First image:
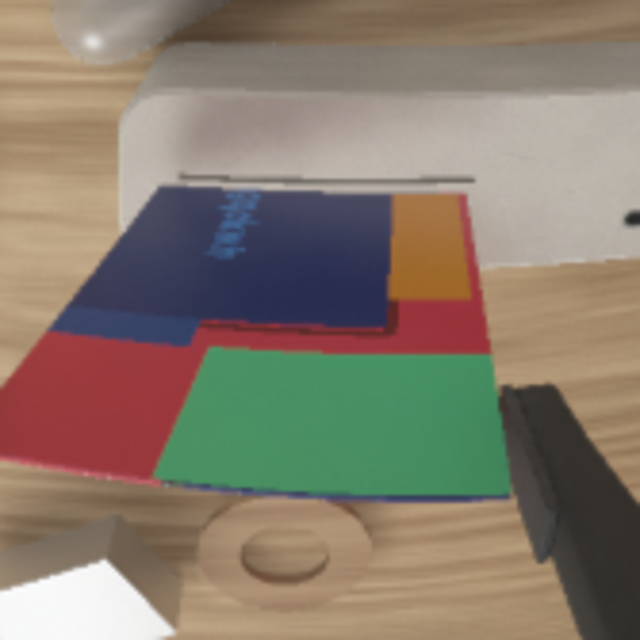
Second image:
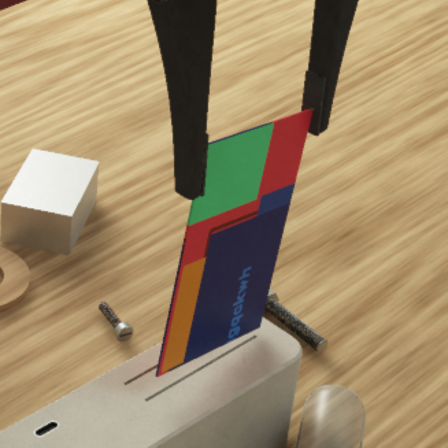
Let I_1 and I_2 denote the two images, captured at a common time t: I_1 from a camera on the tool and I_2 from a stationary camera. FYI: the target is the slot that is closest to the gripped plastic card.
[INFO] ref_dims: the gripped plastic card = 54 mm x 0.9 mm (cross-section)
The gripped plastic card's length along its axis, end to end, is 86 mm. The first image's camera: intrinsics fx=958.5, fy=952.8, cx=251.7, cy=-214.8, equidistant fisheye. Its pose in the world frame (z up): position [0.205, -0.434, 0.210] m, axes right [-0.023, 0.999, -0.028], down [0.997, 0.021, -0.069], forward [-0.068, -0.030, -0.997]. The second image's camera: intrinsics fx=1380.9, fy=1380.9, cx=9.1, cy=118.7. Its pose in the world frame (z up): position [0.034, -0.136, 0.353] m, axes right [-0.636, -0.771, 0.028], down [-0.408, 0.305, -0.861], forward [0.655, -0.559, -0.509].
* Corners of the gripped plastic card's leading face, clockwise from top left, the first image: (168, 184), (457, 191), (457, 196), (168, 188)
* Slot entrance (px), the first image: (328, 181)
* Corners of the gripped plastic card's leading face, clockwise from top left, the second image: (158, 375), (255, 327), (257, 329), (160, 376)
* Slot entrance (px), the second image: (202, 367)
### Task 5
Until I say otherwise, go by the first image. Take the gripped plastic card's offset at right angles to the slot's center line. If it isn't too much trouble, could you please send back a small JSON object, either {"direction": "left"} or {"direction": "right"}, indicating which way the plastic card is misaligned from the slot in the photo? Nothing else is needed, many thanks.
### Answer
{"direction": "left"}
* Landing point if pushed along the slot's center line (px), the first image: (310, 183)
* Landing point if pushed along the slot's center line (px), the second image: (208, 362)
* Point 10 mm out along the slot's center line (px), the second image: (205, 344)
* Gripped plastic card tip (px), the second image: (209, 351)
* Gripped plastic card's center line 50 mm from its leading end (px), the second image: (238, 224)
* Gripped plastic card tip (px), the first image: (311, 193)
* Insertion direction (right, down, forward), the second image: [-0.03, 0.86, 0.51]
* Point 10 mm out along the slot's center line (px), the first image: (330, 200)
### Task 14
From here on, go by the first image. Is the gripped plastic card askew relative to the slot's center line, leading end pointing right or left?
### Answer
Right
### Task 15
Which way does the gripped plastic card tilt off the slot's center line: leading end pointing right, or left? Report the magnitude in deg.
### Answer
Right, 7 degrees
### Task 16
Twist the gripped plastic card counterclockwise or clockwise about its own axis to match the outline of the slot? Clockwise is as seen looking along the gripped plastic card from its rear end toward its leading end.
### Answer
Clockwise
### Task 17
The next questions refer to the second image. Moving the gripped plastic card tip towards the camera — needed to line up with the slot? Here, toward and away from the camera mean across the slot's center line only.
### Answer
Yes
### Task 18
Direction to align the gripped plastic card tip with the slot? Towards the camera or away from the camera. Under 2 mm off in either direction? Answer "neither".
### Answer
Towards
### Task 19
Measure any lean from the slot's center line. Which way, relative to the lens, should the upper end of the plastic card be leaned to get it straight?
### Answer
Toward the lens
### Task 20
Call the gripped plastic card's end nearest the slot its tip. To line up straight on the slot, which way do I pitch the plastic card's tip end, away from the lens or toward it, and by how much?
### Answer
Away from the lens, 6°
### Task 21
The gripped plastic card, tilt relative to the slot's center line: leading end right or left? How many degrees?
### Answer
Left, 4 degrees
